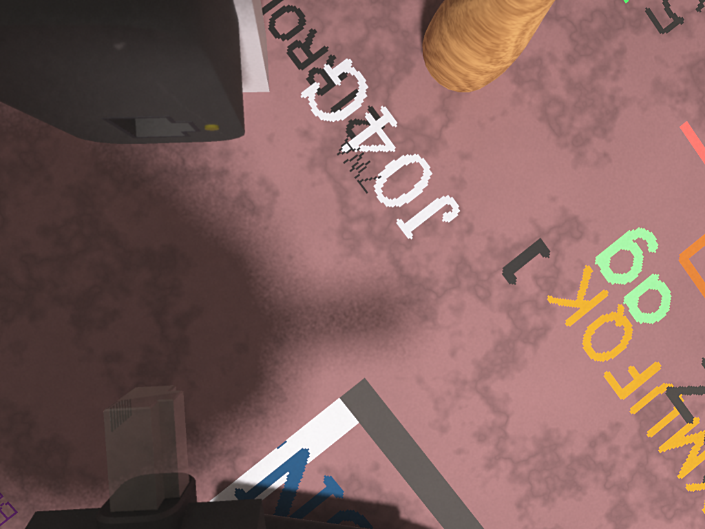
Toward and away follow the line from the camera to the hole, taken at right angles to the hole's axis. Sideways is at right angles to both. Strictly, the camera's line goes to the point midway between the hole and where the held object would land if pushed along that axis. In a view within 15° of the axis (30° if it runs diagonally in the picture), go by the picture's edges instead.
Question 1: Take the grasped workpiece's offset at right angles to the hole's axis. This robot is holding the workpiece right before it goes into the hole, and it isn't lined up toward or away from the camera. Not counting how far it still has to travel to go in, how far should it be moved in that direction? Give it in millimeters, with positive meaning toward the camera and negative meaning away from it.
+4.8 mm

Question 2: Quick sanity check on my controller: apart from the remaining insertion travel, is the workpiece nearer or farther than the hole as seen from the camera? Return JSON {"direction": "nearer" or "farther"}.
{"direction": "farther"}

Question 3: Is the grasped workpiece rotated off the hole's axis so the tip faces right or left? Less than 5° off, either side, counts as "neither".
neither

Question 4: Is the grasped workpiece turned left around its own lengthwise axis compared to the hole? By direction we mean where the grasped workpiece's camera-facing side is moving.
yes

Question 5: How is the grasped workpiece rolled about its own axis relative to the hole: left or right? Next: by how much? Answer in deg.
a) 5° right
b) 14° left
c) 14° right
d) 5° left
d
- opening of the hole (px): (149, 127)
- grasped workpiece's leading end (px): (142, 396)
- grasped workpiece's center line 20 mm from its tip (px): (150, 524)
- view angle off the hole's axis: 78°
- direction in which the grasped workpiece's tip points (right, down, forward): [-0.05, -1.00, -0.05]
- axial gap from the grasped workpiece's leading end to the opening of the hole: 39.4 mm
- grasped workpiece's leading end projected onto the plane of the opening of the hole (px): (124, 133)
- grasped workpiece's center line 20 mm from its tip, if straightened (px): (150, 524)
